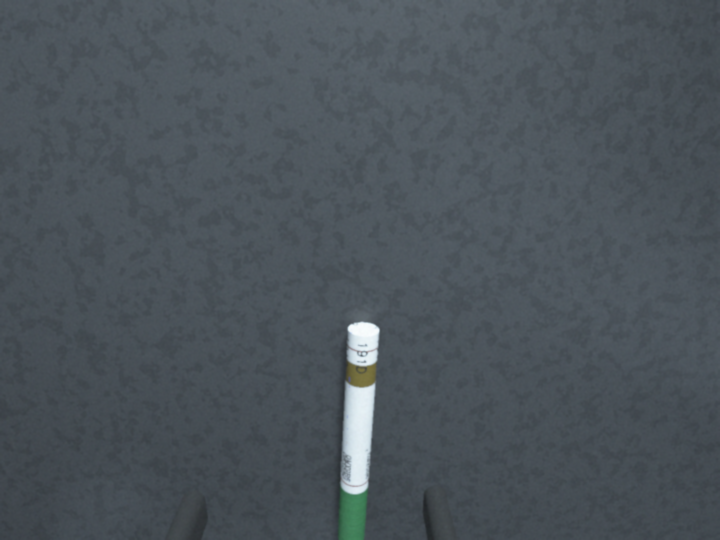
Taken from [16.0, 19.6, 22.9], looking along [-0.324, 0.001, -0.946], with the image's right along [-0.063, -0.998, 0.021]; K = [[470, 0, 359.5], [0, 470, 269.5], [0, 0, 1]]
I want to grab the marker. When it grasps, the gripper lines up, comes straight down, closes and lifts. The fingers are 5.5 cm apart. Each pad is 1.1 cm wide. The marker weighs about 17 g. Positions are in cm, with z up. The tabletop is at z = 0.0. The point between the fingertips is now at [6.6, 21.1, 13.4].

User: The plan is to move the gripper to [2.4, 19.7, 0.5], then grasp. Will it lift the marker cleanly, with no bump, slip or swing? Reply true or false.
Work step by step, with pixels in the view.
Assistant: Open fingertips: [315, 374] and [416, 372]
Their height above the table: 0.5 cm
Way in: clear.
The fingers overlap it by 1.1 cm from their tips.
Width at the pads: 1.5 cm
Once gripped, the pads press on it about 5° from head-on.
Weight: about 17 g
Center of mass: [356, 441], 4.2 cm horizontally from the middle of where it's gripped
The pads can hold that.
Answer: true
